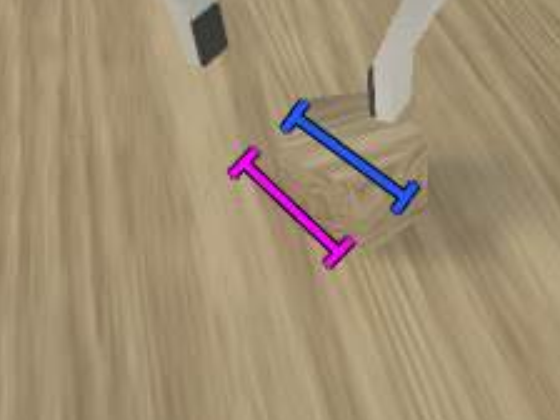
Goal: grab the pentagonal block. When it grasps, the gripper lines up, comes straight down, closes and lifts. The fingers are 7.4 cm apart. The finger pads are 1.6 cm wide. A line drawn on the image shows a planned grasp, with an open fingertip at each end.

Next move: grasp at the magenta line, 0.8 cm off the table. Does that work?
No
